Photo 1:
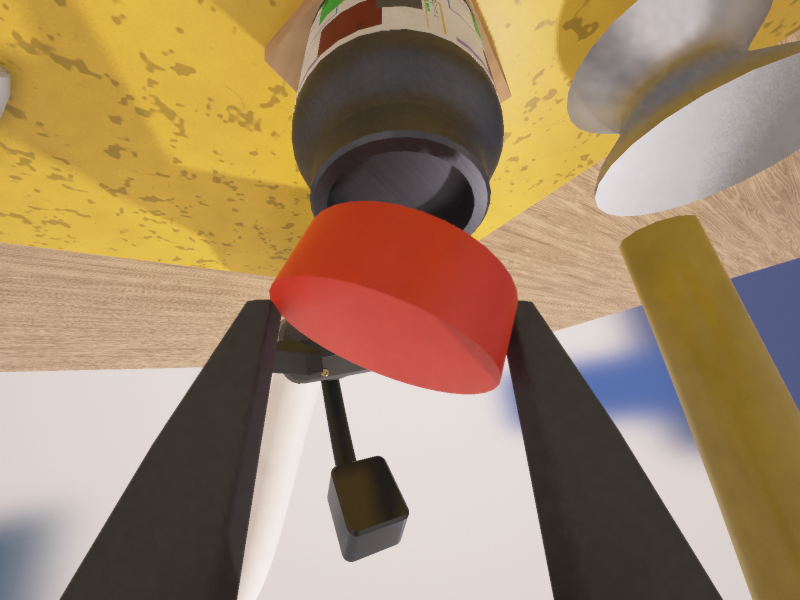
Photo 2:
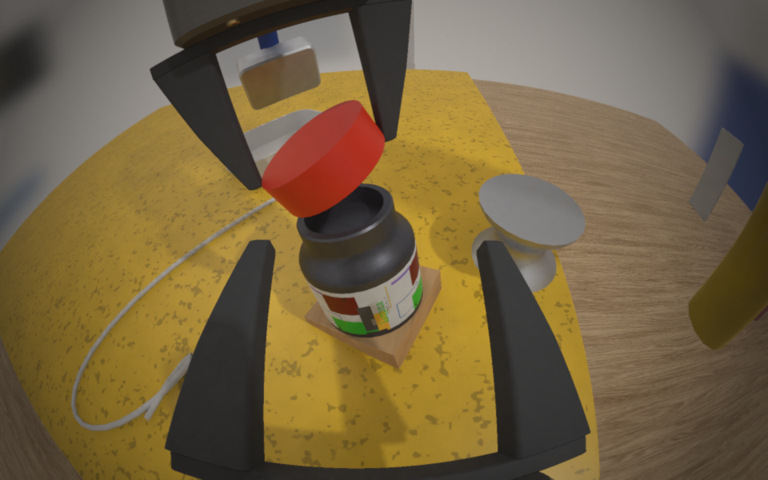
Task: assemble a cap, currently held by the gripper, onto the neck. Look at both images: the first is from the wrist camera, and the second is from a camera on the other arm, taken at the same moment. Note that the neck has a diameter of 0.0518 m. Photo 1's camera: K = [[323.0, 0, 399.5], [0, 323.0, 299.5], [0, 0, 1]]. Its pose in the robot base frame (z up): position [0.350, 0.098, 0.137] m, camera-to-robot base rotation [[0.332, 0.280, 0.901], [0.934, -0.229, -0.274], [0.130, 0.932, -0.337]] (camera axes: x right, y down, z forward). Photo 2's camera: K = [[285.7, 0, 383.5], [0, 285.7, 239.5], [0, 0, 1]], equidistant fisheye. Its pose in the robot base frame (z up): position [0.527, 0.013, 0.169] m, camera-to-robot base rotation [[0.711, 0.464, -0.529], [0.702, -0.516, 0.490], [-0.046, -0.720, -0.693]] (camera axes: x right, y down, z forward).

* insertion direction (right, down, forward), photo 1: [-0.03, -0.89, 0.46]
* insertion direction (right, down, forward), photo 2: [0.19, 0.76, 0.62]
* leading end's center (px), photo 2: (333, 169)
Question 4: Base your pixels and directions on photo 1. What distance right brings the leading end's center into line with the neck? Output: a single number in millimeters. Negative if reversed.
-1
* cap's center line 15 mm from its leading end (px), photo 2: (313, 147)
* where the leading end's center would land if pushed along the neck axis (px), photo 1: (403, 218)
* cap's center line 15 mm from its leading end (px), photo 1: (386, 332)
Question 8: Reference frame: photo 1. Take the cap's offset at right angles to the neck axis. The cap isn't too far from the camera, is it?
Yes, it is.
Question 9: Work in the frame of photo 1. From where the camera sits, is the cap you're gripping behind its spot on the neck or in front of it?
Behind
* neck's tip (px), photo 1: (400, 214)
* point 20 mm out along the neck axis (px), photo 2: (331, 173)
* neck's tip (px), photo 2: (343, 207)
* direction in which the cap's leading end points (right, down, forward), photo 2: [0.51, 0.56, 0.66]
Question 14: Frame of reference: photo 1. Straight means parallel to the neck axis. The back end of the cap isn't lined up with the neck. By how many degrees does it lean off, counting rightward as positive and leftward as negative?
-21.9°
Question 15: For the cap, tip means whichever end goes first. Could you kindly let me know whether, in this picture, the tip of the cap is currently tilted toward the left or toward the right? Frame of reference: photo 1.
The tip is tilted toward the right.
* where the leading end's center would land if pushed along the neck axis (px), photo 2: (345, 208)
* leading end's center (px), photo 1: (406, 282)
